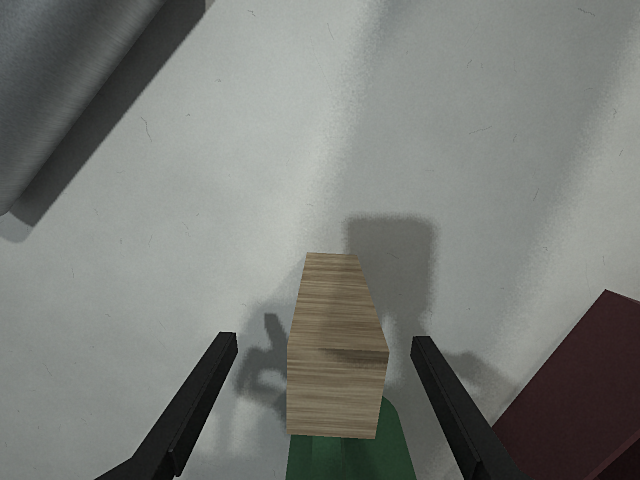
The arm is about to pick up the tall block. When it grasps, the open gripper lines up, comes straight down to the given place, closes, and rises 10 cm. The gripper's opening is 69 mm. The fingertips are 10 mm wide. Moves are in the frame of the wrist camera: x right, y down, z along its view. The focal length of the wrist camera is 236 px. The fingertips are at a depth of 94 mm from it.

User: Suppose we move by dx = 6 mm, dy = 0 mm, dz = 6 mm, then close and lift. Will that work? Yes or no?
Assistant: Yes
